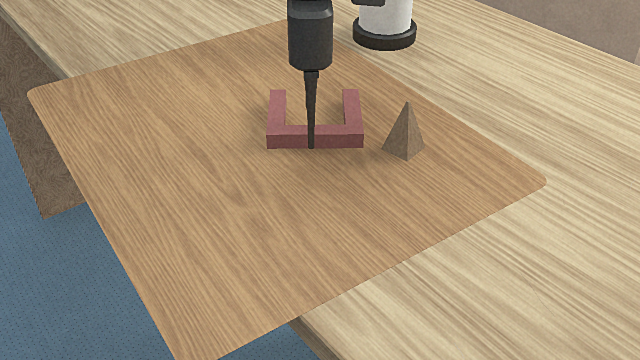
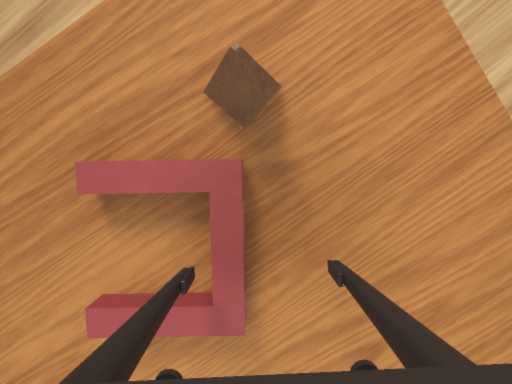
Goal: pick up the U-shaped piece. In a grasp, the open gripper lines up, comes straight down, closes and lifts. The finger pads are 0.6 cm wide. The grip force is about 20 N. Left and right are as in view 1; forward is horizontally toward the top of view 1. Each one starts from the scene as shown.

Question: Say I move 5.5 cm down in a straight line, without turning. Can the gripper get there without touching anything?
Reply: No

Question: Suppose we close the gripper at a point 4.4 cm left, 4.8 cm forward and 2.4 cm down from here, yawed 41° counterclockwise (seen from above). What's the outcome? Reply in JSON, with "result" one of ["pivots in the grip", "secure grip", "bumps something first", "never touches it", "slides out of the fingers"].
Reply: {"result": "bumps something first"}

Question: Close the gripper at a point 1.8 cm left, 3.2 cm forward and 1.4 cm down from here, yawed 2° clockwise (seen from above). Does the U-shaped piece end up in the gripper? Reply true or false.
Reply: false

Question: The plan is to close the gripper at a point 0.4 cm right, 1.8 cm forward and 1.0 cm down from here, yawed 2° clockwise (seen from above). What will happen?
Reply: The fingers miss it, and close on air.

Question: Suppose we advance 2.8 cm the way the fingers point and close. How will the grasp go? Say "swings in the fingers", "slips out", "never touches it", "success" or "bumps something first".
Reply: success

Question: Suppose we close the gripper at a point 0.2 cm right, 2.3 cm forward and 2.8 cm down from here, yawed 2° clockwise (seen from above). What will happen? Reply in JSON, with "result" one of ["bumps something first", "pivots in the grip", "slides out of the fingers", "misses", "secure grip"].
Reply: {"result": "secure grip"}

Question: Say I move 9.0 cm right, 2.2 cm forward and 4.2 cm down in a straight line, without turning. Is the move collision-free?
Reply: No.

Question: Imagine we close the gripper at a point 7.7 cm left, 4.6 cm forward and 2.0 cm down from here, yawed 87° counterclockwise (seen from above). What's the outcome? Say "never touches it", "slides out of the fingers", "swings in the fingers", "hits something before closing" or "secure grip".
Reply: hits something before closing

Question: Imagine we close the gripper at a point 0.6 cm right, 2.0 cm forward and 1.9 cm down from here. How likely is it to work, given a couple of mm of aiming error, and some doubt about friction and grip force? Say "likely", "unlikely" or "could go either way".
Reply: could go either way

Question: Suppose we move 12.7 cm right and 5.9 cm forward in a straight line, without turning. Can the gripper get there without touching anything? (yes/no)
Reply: no

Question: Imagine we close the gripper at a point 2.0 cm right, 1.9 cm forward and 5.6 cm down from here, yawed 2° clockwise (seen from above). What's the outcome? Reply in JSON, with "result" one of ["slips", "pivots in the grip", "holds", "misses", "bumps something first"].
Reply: {"result": "bumps something first"}
